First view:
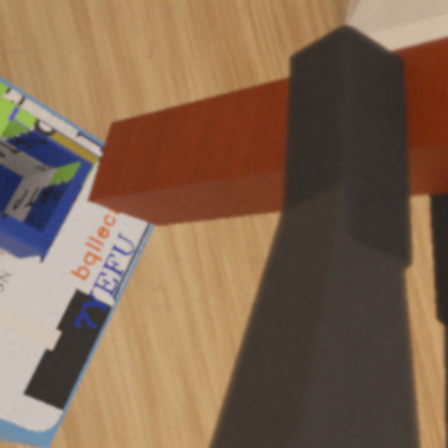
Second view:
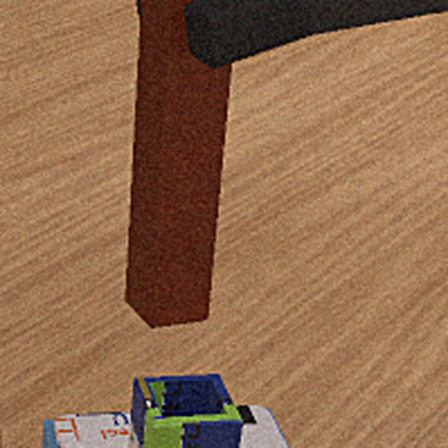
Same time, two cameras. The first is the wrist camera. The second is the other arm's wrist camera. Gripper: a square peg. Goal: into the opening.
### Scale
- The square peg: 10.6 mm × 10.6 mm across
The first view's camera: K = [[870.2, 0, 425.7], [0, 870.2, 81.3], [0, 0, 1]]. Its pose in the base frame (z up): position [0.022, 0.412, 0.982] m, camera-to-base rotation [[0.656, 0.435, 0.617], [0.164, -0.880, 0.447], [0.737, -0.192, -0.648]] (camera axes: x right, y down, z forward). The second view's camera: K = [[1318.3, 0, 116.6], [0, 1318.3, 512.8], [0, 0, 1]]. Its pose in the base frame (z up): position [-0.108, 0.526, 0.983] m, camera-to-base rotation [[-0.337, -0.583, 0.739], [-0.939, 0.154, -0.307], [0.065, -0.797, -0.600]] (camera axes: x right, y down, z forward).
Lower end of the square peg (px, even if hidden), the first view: (132, 175)
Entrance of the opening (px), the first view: (26, 175)
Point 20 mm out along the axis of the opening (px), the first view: (101, 154)
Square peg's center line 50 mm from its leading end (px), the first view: (430, 120)
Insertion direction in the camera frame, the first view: [-0.74, 0.19, 0.65]
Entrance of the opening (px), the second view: (187, 398)
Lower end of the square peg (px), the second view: (166, 312)
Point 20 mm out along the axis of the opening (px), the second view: (199, 291)
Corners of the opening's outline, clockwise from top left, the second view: (148, 382), (211, 379), (227, 414), (163, 417)
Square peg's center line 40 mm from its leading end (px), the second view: (183, 70)
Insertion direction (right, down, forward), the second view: [-0.07, 0.80, 0.60]
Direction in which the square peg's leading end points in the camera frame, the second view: [-0.05, 0.83, 0.56]
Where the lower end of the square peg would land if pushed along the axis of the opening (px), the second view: (159, 374)
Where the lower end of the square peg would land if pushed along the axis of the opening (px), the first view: (88, 185)

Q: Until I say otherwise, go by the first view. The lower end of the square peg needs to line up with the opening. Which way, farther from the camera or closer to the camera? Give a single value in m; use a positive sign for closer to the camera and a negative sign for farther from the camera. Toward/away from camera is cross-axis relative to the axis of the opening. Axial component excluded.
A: +0.0078

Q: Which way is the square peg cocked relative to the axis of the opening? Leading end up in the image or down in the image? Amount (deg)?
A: Up, 2°

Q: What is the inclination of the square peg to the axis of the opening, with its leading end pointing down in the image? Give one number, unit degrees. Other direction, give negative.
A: -2

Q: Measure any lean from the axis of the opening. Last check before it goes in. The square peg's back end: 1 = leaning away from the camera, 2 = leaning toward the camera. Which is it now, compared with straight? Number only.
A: 1

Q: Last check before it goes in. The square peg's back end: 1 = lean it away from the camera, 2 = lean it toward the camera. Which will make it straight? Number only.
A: 2

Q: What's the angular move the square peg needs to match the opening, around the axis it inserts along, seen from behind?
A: 11 degrees clockwise

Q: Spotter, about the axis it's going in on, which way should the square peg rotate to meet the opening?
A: Clockwise
